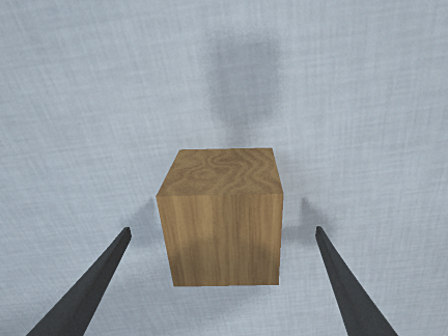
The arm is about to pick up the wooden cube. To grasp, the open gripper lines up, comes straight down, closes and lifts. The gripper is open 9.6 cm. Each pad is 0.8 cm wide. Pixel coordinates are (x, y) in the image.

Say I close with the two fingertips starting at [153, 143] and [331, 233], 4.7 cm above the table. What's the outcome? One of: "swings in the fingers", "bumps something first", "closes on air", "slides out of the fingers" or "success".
slides out of the fingers
